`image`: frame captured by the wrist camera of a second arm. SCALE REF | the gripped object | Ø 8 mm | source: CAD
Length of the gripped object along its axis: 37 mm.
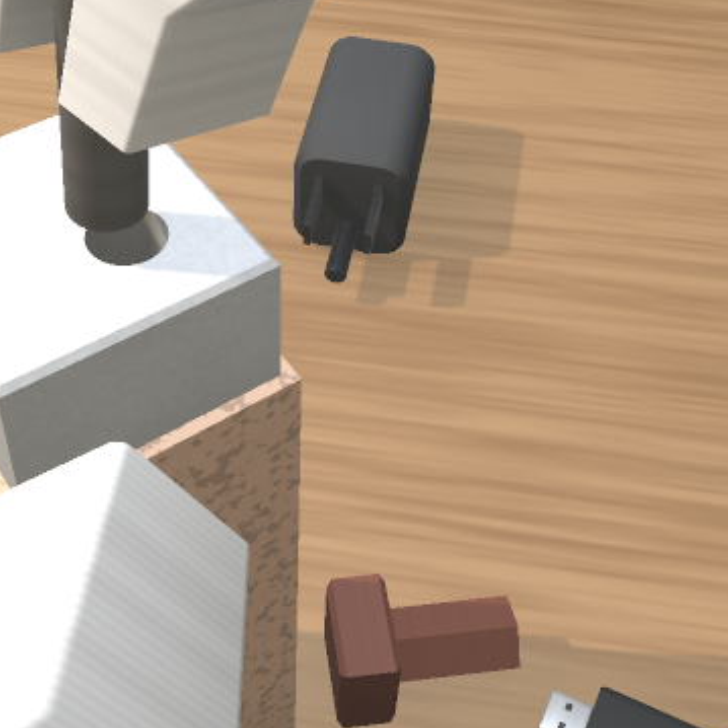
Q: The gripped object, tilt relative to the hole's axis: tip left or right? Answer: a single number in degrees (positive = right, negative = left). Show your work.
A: Tip at (106, 203)
10 mm back along its center line: (104, 123)
If it were straight, that would be at (97, 123)
The difference has a component of 7.4 px right
At about 11.1 px/mm, that's 7.4 / 11.1 = 0.7 mm
Its rear end leans asin(0.7 / 10) = 4° that way, so its tip points left
Answer: -4
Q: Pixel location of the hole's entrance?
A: (126, 235)
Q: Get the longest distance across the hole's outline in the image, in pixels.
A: 85
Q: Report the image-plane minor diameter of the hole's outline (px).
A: 58
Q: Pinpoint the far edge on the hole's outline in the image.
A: (123, 207)
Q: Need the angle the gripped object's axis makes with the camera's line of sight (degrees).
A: 46
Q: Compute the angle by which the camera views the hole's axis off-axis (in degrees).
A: 46
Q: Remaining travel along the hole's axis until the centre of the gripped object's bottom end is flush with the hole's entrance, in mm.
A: 4.5 mm
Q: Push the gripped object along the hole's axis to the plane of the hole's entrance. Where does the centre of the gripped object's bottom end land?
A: (110, 236)
